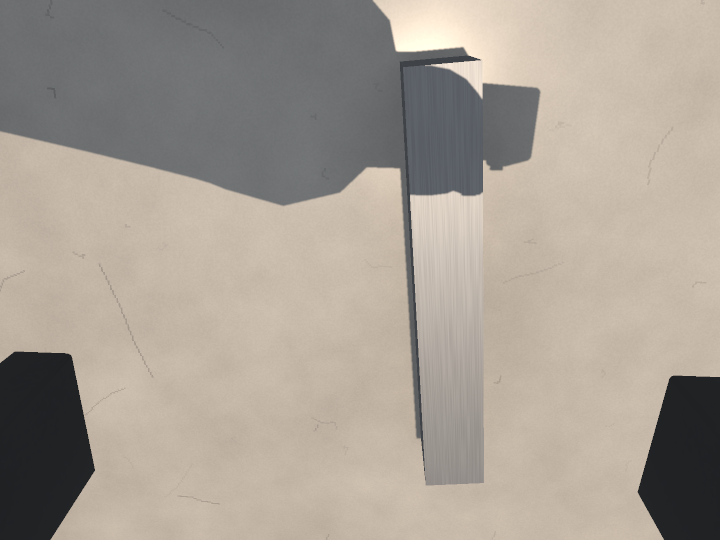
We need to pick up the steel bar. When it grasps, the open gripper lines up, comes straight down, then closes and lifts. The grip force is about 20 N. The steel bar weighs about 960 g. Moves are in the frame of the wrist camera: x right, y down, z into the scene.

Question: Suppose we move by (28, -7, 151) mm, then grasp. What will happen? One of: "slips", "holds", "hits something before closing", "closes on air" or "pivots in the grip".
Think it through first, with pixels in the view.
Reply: Open fingertips: (336, 301) and (527, 308)
Their height above the table: 13 mm
Way in: clear.
The fingers overlap it by 17 mm from their tips.
Width at the pads: 25 mm
Once gripped, the pads press on it head-on.
Weight: about 960 g
Center of mass: (445, 289), 8 mm horizontally from the middle of where it's gripped
The pads can hold that.
Answer: holds

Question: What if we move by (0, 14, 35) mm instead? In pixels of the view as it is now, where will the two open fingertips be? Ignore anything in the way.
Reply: (169, 444) and (560, 460)

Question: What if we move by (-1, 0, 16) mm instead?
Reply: (128, 390) and (596, 407)
